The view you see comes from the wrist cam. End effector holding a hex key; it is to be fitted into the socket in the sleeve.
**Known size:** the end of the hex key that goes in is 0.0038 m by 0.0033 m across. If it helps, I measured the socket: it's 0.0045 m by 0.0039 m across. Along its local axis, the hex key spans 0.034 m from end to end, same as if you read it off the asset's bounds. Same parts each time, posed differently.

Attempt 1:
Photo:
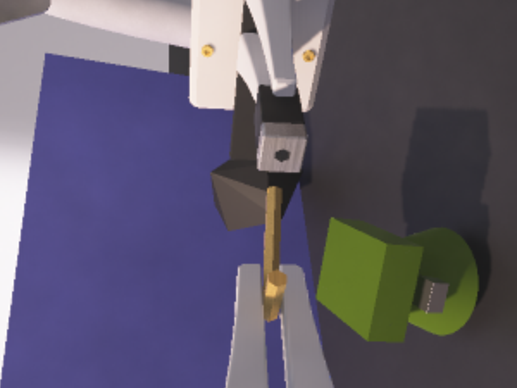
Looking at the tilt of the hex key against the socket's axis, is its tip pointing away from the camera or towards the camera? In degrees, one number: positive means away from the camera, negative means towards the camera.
-2.7
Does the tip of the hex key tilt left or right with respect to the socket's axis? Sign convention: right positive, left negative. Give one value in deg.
5.9
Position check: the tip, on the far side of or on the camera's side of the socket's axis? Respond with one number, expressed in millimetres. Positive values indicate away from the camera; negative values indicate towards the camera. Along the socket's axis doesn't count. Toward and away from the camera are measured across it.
0
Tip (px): x=274, y=190
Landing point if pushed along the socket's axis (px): x=270, y=158
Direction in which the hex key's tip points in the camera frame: [0.11, -0.74, 0.66]
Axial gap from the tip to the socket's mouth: 12 mm

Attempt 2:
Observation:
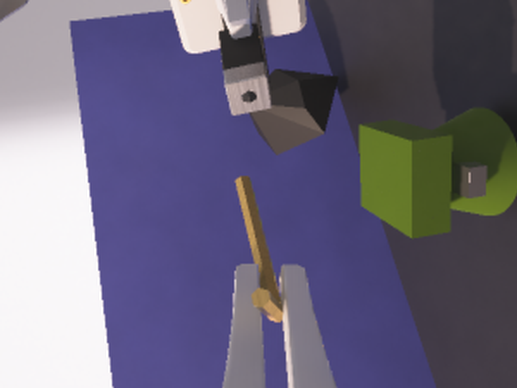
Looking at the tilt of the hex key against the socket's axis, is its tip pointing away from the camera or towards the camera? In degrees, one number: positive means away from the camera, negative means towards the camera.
-8.6
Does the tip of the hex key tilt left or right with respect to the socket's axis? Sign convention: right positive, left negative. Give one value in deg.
-5.1
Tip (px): x=242, y=179
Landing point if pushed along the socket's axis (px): x=232, y=98
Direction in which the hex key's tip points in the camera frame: [-0.17, -0.85, 0.49]
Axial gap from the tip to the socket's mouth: 28 mm

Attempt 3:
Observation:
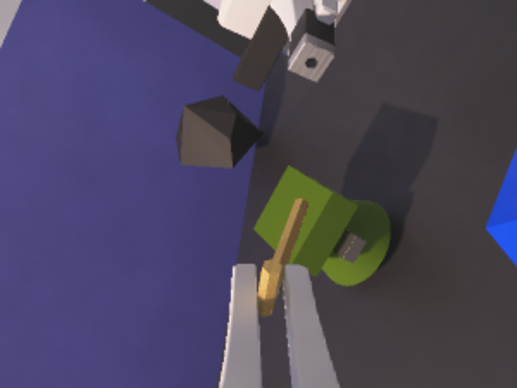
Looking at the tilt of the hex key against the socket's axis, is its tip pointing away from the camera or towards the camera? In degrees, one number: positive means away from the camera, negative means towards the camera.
6.9
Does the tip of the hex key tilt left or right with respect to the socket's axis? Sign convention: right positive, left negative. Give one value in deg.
11.9
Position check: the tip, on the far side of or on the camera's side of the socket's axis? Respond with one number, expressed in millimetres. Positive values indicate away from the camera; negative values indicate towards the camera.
-1
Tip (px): x=301, y=203
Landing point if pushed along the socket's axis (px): x=305, y=60
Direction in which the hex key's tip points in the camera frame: [0.36, -0.61, 0.71]
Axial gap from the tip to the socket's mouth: 64 mm

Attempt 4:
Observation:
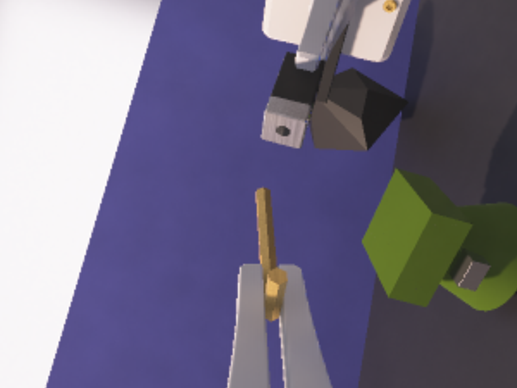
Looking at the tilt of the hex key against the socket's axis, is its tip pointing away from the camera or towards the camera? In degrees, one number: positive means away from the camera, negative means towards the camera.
13.0
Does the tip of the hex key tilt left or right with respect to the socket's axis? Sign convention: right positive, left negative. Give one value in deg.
-16.0
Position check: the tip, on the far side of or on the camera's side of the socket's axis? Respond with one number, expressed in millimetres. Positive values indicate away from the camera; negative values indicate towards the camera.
-2
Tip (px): x=263, y=191
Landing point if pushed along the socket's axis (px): x=284, y=127
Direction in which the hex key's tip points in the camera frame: [0.02, -0.73, 0.69]
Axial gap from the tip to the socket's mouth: 21 mm

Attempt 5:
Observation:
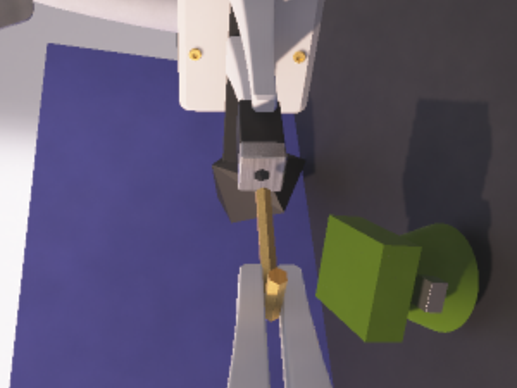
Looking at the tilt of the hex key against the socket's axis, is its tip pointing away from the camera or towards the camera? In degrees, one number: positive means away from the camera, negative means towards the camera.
0.0
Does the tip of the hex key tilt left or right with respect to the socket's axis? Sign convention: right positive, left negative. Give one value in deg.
0.0
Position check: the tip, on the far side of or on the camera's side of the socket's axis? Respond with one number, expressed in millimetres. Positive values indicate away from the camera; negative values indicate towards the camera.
0
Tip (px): x=263, y=191
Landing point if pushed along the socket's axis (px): x=261, y=175
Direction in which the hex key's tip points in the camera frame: [0.02, -0.73, 0.69]
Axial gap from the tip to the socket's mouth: 6 mm
